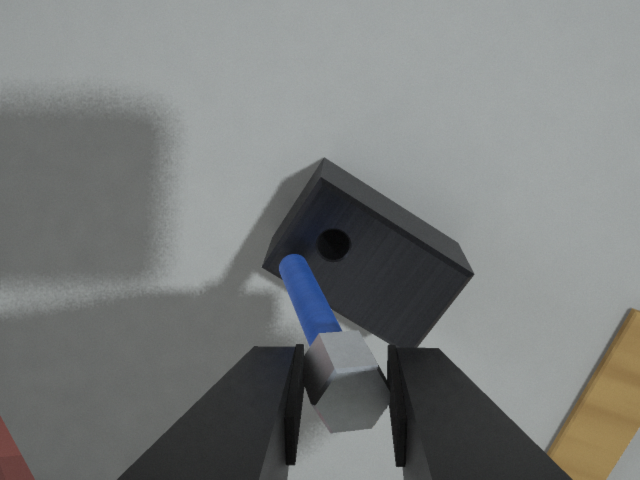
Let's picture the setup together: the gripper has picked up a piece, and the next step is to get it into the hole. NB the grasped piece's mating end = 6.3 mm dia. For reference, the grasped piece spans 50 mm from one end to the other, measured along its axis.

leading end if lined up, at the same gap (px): (333, 253)
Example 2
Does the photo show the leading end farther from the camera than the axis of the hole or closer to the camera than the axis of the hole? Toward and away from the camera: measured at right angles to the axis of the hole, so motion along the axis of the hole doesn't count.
farther
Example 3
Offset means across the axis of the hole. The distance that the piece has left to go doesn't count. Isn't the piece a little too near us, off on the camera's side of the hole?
No
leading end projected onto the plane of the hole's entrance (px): (294, 257)
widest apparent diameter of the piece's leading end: 23 px
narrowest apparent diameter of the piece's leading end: 20 px
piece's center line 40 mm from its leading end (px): (338, 365)
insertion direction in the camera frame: [0.04, -0.32, 0.95]
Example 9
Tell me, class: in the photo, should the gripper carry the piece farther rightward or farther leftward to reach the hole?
It should carry it farther rightward.
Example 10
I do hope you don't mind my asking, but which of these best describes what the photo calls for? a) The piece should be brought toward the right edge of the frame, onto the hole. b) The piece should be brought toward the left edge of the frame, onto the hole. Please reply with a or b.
a
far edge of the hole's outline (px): (331, 260)
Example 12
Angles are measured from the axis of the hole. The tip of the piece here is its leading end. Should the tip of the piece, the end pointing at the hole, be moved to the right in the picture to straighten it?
Yes
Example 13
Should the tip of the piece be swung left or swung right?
It should be swung right.
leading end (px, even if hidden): (292, 266)
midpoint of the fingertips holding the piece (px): (345, 364)
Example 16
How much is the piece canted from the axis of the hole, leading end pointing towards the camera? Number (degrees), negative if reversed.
+1
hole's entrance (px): (333, 245)
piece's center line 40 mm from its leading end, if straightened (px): (271, 357)
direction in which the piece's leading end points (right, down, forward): [-0.23, -0.36, 0.90]
